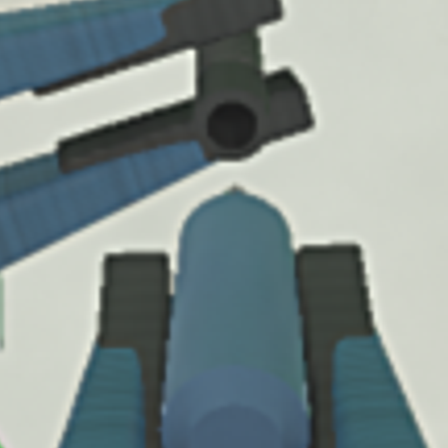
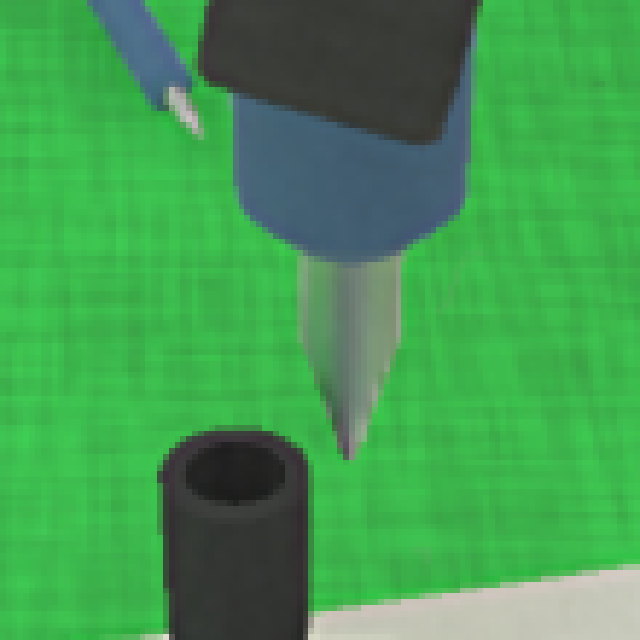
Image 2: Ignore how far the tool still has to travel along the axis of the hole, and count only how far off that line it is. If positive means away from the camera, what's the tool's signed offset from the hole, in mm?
-1.1 mm
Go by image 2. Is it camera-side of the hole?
Yes.
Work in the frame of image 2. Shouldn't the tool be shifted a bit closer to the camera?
No
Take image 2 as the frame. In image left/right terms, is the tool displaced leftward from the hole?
No
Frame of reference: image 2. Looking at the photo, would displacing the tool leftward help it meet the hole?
Yes
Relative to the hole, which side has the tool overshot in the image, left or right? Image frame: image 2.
Right
